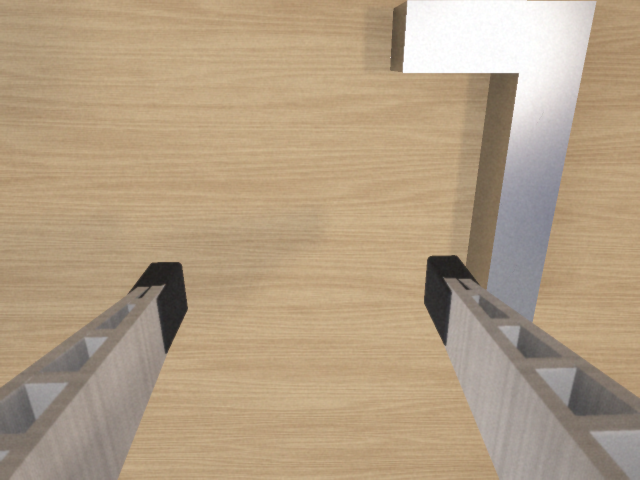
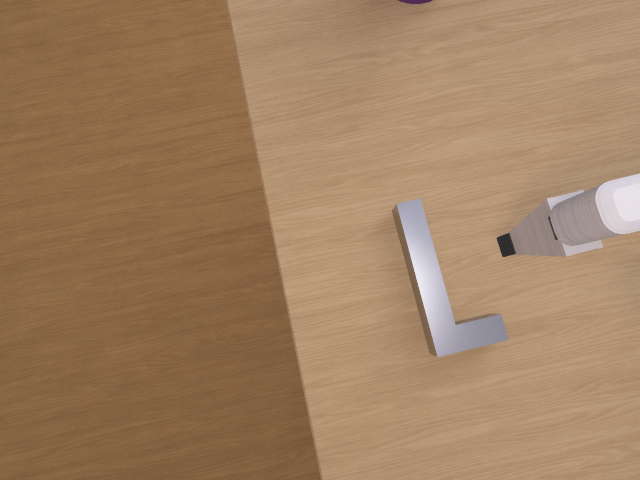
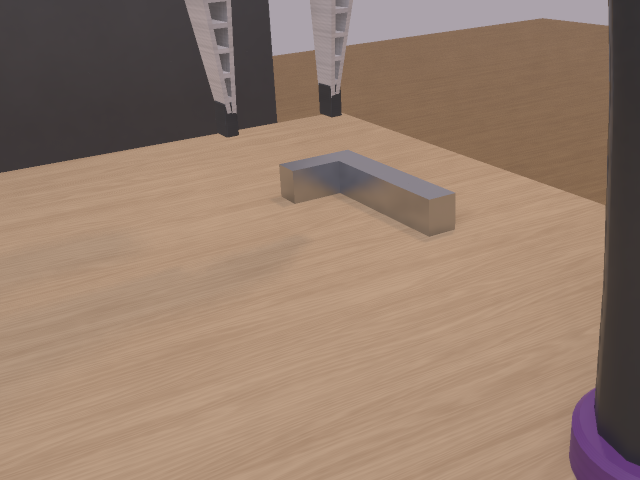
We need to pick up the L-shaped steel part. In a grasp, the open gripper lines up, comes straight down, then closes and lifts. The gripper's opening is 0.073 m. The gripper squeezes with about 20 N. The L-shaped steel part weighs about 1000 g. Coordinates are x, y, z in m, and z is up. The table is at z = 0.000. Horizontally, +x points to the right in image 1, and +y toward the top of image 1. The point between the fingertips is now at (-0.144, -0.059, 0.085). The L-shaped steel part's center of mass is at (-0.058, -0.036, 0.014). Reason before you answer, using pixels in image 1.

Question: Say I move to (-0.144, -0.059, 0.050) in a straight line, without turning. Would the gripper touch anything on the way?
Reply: Path of the gripper's tip: (305, 283) to (305, 240)
Height above the table: 0.085 m to 0.050 m
Nothing is in the way.
Answer: No
